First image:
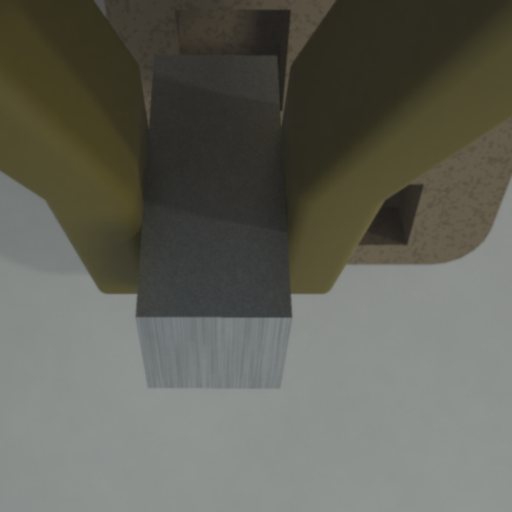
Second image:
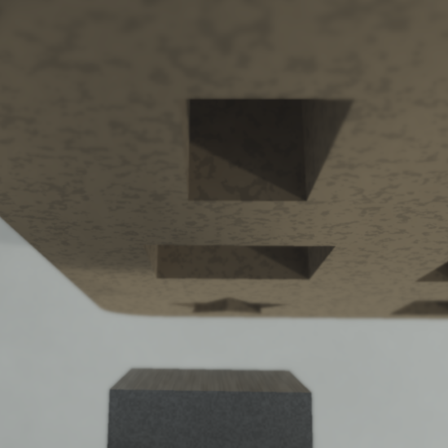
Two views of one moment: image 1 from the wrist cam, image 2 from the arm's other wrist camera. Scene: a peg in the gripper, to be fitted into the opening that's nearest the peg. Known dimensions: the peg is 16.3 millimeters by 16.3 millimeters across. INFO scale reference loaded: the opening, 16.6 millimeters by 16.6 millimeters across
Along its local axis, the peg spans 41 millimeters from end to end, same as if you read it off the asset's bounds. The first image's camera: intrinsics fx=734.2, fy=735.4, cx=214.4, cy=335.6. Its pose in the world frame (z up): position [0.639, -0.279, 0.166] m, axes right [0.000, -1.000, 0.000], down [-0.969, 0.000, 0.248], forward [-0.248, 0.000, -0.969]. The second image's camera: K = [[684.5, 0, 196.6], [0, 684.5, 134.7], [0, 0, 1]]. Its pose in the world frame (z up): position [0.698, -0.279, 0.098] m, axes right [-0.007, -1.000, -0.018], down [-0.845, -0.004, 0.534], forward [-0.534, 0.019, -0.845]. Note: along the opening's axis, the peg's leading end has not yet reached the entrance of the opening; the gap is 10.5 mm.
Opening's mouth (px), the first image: (231, 63)
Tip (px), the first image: (215, 103)
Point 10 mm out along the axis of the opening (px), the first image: (232, 100)
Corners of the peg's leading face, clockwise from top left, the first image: (154, 55), (277, 55), (269, 145), (161, 145)
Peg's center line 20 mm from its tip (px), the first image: (214, 212)
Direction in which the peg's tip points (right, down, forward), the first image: [0.00, -0.86, 0.51]
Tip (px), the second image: (210, 378)
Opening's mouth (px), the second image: (235, 264)
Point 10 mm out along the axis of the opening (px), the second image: (236, 372)
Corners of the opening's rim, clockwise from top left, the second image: (142, 244), (335, 246), (309, 279), (156, 278)
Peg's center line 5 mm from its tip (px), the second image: (209, 436)
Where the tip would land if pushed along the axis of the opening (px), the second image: (210, 264)
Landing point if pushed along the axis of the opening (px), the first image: (215, 63)
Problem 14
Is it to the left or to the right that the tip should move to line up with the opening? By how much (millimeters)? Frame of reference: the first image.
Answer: Right, 2.4 mm
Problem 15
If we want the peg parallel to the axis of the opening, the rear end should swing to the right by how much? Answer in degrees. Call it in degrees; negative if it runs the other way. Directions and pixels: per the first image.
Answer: 0
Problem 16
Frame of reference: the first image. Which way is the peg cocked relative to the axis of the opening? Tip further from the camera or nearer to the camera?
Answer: Nearer
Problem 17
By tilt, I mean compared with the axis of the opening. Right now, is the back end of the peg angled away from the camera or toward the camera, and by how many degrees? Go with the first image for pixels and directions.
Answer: Away from the camera, 9 degrees
